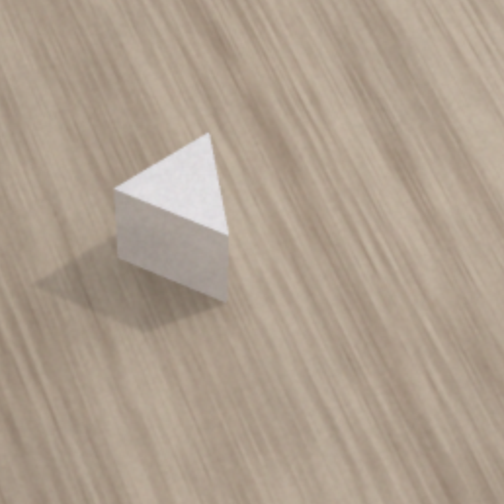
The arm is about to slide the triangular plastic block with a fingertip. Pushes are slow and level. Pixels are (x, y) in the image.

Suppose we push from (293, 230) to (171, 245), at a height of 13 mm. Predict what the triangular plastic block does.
It slides, and turns clockwise by about 45° (seen from above).
